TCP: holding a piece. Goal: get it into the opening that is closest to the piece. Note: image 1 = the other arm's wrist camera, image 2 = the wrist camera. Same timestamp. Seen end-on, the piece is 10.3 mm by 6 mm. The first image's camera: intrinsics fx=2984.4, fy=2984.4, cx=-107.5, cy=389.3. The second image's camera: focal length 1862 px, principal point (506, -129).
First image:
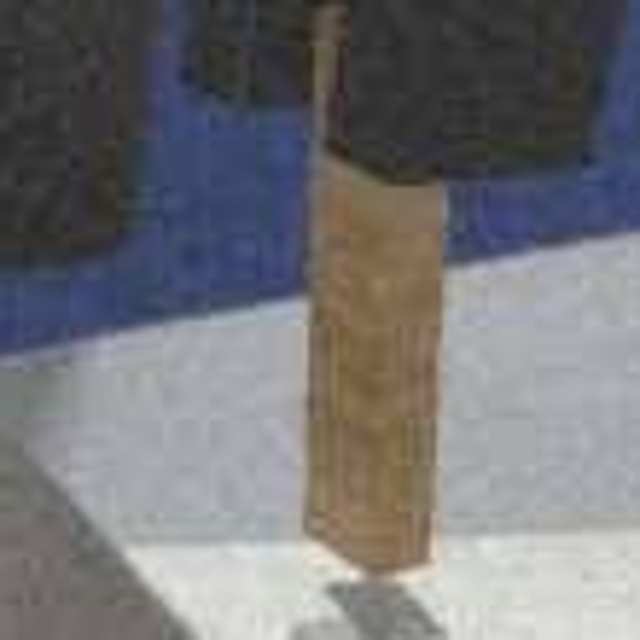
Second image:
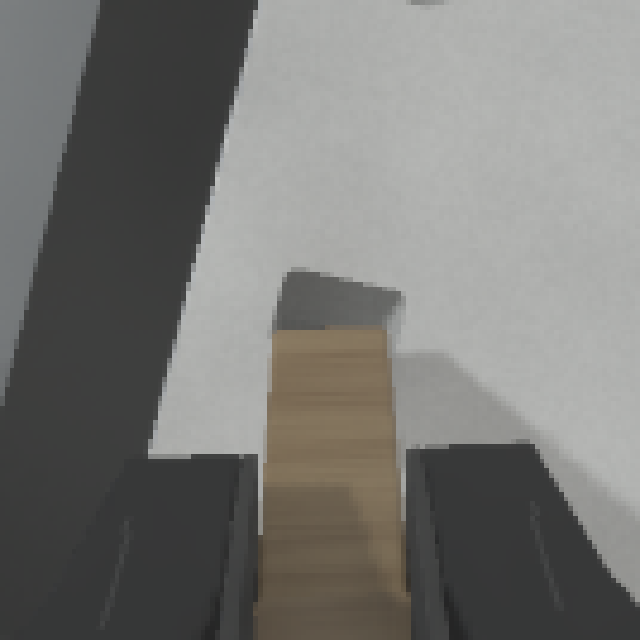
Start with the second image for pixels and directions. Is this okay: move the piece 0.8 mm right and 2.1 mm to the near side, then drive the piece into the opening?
No. Tilt the piece's tail end 7 degrees to the near side, pivoting on its leading end. Roll it 14 degrees clockwise, as seen from its tail end. Then make that move, and push it straight in.
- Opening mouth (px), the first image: (384, 610)
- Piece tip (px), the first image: (366, 546)
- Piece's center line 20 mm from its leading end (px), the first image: (374, 320)
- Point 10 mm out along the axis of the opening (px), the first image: (400, 498)
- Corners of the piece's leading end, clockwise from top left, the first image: (299, 530), (359, 513), (434, 563), (373, 581)
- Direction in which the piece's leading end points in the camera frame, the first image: [0.03, 0.91, 0.41]
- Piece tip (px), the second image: (330, 360)
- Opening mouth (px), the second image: (338, 318)
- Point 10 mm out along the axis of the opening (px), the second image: (339, 350)
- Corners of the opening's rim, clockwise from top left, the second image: (285, 265), (409, 293), (390, 371), (266, 344)
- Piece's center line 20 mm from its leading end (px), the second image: (331, 464)
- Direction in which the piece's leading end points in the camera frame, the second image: [-0.10, -0.15, 0.98]
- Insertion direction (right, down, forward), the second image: [-0.10, -0.03, 0.99]
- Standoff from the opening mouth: 5.7 mm
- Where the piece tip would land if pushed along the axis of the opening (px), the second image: (330, 341)
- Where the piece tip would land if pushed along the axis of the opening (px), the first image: (357, 610)

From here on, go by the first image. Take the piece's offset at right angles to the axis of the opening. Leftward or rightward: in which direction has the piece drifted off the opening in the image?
Leftward

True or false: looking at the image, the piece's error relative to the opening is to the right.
False
